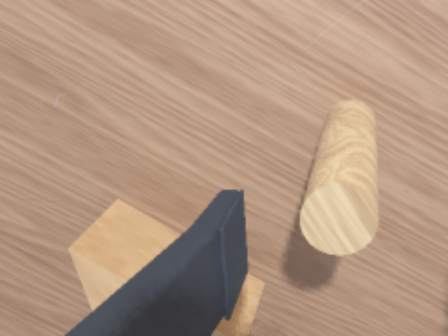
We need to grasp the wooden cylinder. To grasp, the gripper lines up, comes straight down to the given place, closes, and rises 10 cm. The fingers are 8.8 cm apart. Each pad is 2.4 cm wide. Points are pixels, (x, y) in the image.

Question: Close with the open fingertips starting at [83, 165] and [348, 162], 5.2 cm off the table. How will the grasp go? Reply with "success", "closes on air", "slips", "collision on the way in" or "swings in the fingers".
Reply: collision on the way in
